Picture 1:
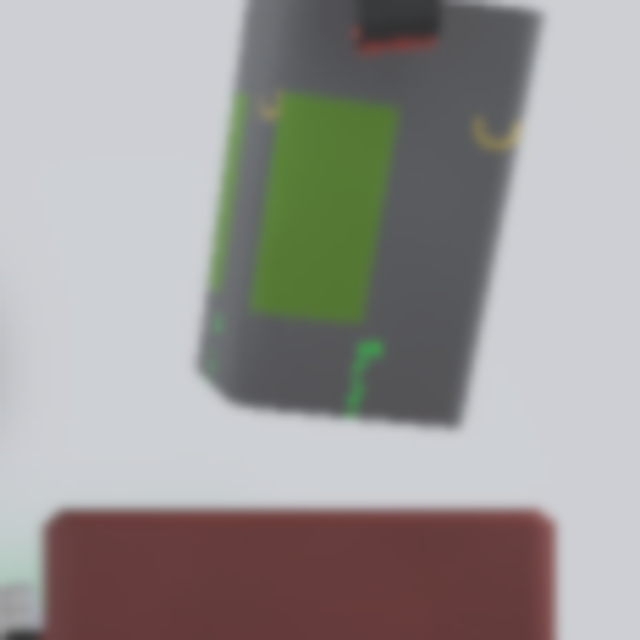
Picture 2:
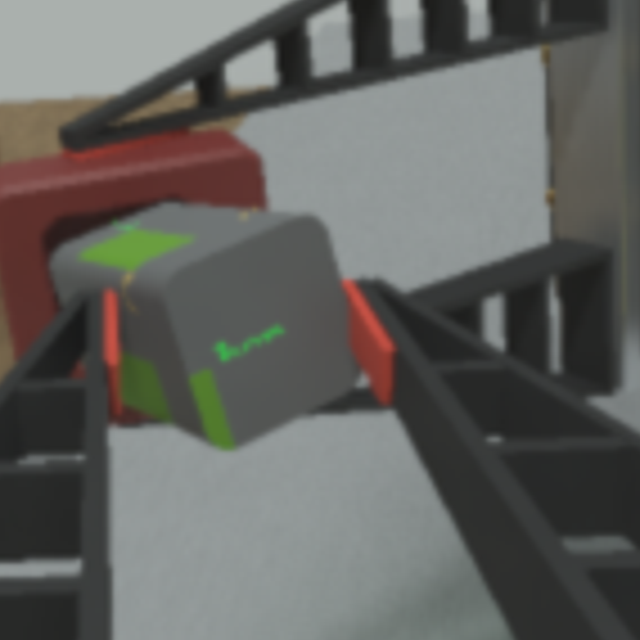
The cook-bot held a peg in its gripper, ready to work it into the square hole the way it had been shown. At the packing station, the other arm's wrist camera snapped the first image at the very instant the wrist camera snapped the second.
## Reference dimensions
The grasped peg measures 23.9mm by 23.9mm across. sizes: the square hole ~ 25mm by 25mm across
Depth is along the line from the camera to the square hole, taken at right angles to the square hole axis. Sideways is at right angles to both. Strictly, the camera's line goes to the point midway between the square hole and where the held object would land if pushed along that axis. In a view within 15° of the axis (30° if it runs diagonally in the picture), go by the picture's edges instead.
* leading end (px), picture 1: (322, 395)
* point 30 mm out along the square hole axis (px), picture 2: (155, 346)
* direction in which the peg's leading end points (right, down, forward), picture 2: [-0.41, -0.08, 0.91]
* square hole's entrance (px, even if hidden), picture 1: (303, 524)
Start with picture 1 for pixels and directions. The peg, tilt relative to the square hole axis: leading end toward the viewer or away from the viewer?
away
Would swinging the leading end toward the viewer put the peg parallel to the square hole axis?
yes
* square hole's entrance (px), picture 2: (129, 283)
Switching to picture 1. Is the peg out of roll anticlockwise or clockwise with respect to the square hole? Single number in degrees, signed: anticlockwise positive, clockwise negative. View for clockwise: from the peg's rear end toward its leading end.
8
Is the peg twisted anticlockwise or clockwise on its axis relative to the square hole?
anticlockwise
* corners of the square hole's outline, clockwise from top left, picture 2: (41, 223), (194, 197), (212, 340), (66, 366)
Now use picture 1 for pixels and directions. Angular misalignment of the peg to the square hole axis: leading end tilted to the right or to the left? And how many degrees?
9° left
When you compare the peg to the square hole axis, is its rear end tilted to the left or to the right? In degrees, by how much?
9° right
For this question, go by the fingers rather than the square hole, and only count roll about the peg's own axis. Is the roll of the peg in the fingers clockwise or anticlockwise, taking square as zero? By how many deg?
17° anticlockwise
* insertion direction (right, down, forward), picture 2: [-0.11, -0.27, 0.96]
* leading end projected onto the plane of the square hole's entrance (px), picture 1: (322, 524)
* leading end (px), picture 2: (137, 296)
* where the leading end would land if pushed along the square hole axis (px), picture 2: (127, 272)
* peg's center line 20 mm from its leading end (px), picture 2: (200, 313)
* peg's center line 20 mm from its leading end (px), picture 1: (355, 195)
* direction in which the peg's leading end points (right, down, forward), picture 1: [-0.12, 0.94, 0.31]
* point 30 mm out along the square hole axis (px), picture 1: (302, 233)
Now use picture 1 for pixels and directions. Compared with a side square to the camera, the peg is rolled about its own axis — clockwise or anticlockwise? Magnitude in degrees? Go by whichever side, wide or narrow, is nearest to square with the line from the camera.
16° anticlockwise
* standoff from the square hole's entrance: 13 mm
